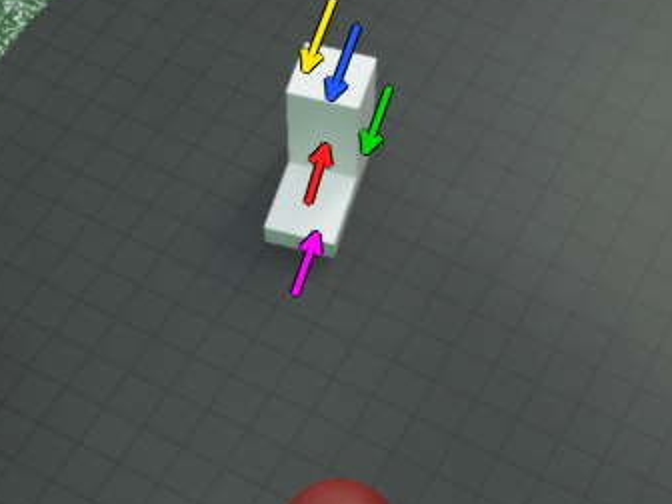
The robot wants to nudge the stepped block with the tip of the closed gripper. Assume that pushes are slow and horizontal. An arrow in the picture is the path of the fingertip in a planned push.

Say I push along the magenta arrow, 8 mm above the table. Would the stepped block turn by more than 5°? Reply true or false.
false
